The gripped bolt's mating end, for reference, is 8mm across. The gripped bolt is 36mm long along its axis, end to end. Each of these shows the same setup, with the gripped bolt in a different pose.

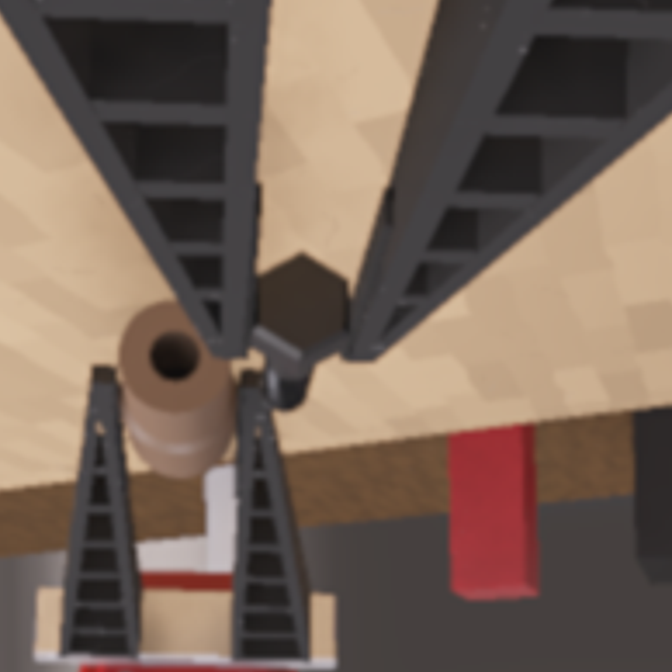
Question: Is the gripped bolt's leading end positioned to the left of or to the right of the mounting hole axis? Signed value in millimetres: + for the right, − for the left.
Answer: +18.5
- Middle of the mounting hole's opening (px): (174, 356)

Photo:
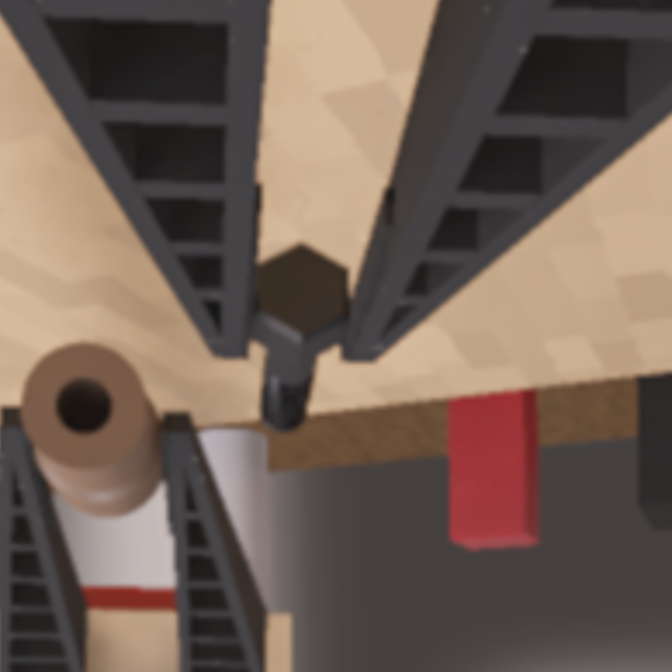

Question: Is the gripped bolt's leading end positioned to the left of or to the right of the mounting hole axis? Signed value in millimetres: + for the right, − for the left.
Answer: +31.7
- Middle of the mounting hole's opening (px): (84, 406)

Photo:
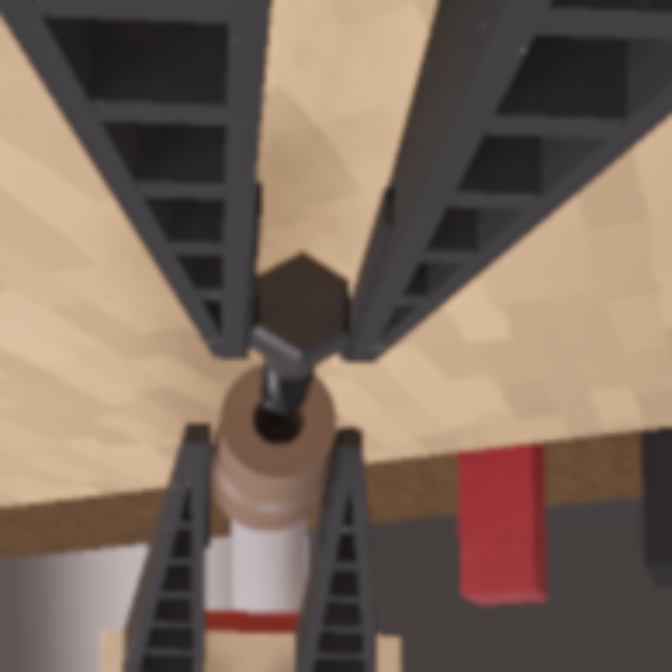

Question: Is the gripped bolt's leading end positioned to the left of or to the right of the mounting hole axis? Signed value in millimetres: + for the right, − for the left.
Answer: 0.0
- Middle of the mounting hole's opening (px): (278, 419)

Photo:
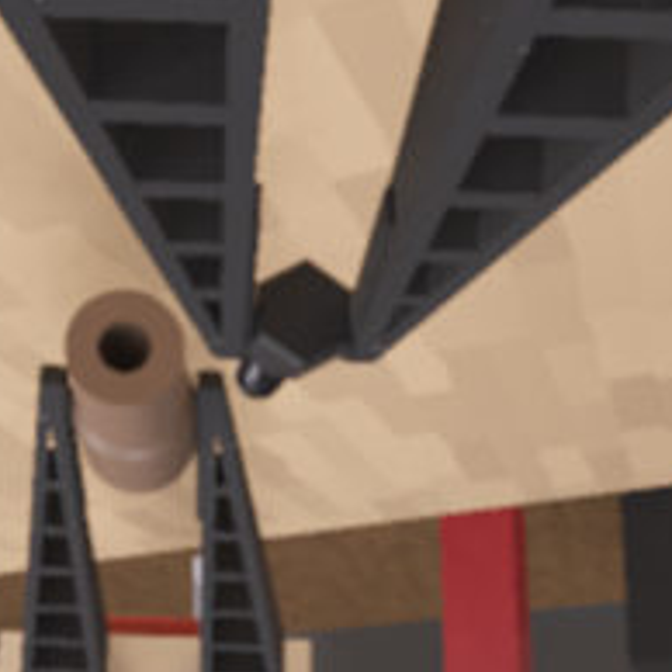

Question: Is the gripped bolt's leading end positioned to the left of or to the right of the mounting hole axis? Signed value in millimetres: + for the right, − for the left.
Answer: +21.5
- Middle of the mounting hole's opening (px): (124, 347)
